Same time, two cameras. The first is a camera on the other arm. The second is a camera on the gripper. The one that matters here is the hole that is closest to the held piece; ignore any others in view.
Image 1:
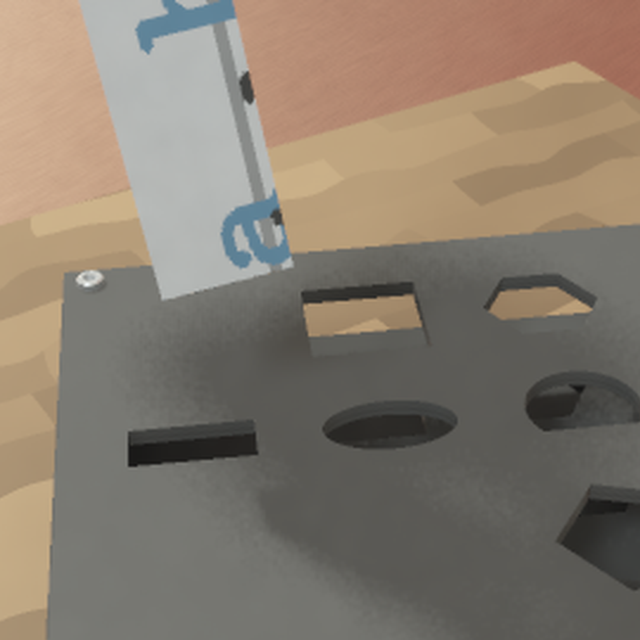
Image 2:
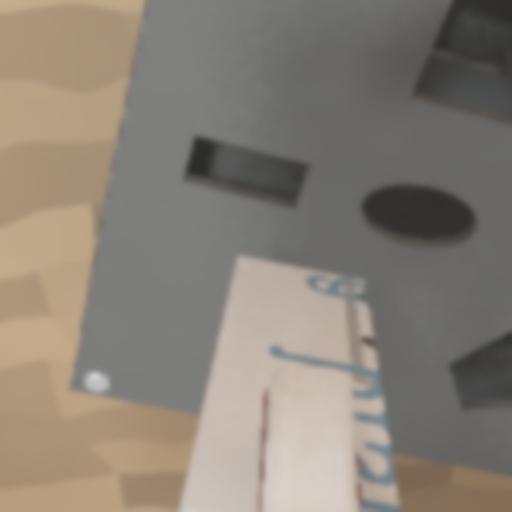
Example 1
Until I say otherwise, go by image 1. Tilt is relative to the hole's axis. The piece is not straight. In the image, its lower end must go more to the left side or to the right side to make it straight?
left
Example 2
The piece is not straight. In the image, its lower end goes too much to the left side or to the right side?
right
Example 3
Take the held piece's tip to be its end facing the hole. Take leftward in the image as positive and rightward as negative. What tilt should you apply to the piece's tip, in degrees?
8°
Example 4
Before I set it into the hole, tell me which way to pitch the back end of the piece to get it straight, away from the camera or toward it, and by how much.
Toward the camera by 17°
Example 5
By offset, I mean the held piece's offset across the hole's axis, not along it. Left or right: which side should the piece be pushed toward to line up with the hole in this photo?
left
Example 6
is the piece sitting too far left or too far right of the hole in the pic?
too far right
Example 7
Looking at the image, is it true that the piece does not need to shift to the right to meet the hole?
Yes
